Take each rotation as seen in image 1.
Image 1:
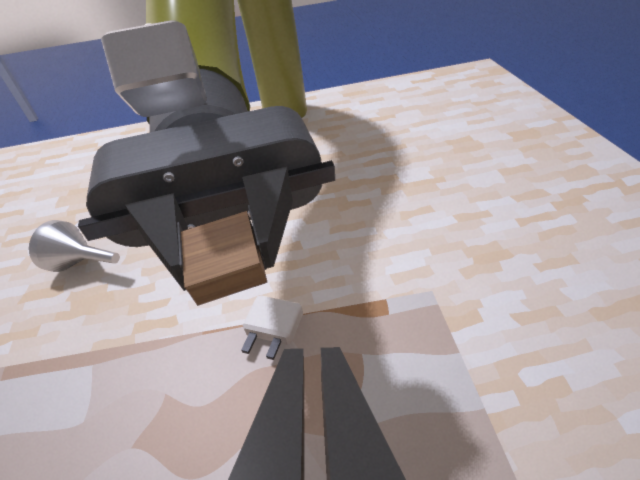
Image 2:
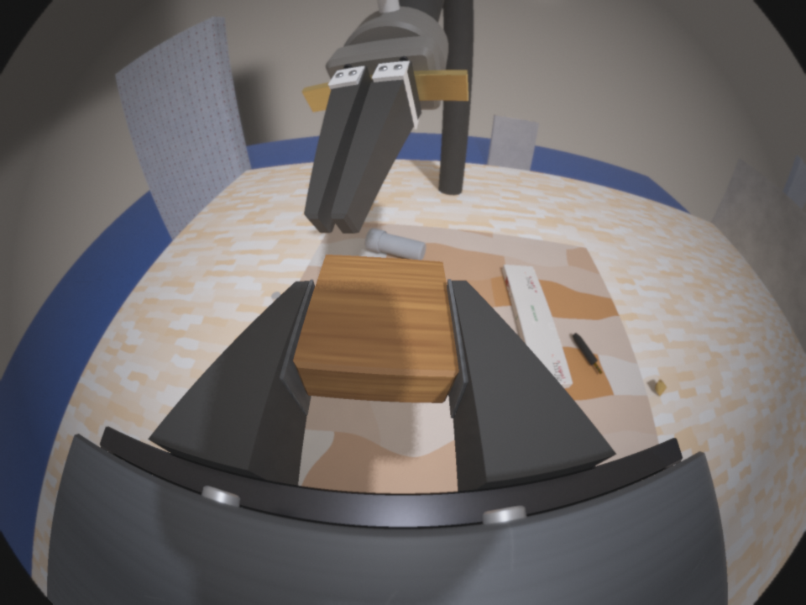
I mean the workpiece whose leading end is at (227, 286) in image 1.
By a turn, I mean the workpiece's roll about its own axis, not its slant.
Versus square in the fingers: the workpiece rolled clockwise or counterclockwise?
counterclockwise

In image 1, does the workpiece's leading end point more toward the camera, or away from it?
toward
